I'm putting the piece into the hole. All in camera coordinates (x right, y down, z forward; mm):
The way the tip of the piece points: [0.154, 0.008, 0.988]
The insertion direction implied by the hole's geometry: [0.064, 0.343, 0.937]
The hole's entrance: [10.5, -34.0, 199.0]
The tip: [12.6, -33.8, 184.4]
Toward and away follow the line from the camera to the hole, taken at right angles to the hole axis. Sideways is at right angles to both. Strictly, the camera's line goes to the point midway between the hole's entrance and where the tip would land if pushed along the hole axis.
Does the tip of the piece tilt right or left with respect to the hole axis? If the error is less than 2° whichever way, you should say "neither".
right
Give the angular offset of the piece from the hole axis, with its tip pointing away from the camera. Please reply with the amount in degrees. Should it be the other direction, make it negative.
20
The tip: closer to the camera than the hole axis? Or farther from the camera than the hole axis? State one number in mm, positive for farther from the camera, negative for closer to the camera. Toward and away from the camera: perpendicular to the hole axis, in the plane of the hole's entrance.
-5
